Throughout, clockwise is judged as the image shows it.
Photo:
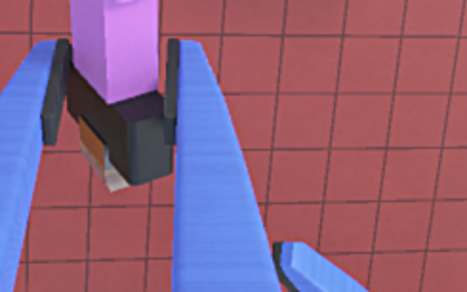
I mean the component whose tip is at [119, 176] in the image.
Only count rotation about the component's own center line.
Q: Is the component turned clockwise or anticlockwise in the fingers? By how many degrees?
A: 30° anticlockwise
